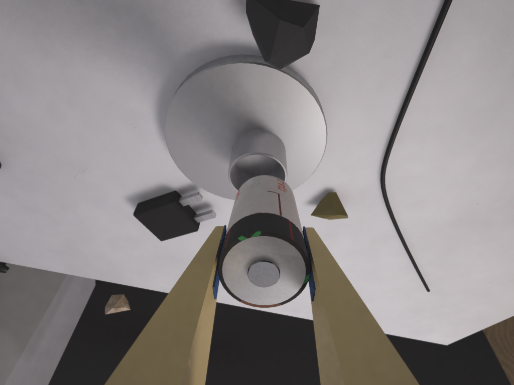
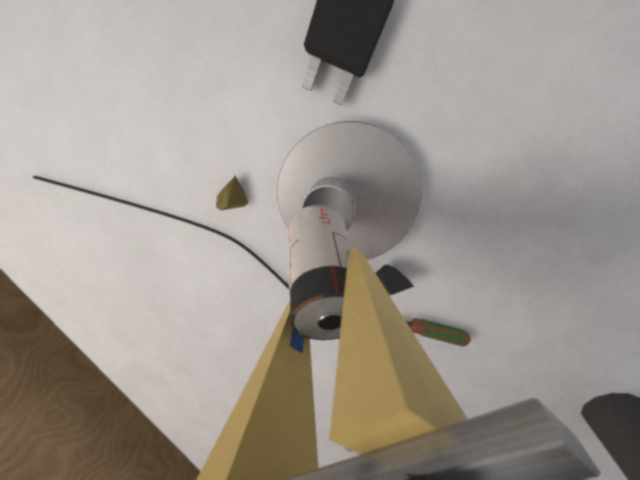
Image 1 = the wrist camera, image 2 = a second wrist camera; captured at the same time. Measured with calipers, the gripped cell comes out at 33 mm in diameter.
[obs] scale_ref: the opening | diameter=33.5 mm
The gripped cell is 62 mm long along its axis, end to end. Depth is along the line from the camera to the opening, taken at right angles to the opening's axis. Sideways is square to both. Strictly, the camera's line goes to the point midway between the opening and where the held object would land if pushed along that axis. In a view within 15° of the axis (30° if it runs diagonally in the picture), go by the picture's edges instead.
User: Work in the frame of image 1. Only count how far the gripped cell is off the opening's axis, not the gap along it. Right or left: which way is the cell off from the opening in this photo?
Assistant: It's off to the right.
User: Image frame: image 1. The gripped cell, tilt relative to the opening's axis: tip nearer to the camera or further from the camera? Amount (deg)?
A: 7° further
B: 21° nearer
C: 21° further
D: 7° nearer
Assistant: C
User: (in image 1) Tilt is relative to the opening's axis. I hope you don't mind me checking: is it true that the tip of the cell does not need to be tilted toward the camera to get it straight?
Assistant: No
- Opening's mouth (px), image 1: (257, 177)
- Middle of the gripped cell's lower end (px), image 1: (265, 203)
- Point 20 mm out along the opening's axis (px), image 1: (256, 200)
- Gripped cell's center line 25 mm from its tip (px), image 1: (264, 224)
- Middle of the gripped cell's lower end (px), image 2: (316, 228)
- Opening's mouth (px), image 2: (327, 212)
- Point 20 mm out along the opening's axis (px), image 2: (322, 223)
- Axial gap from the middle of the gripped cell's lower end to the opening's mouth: 21.7 mm
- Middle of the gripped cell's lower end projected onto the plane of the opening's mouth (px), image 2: (321, 216)
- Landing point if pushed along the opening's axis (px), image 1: (265, 177)
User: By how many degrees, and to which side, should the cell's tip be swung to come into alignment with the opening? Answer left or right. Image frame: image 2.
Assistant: 20 degrees, right
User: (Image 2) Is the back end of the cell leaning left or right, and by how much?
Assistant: Right, 20°
